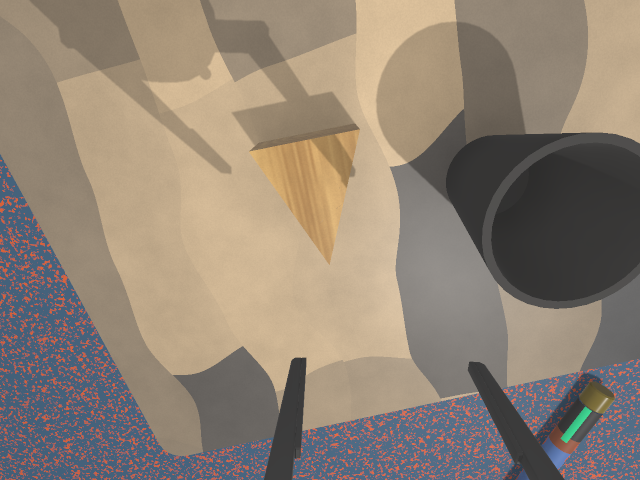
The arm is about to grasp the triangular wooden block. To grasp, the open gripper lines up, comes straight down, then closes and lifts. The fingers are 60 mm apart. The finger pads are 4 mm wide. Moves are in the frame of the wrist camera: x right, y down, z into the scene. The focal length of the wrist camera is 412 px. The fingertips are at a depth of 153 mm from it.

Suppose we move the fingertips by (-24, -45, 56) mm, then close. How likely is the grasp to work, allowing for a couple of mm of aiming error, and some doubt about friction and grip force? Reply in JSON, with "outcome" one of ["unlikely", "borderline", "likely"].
{"outcome": "unlikely"}

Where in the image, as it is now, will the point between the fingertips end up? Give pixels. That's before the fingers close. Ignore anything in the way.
(322, 241)

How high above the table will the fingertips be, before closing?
41 mm

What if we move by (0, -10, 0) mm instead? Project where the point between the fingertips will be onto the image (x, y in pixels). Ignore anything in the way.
(387, 335)

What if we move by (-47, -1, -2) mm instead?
(261, 361)
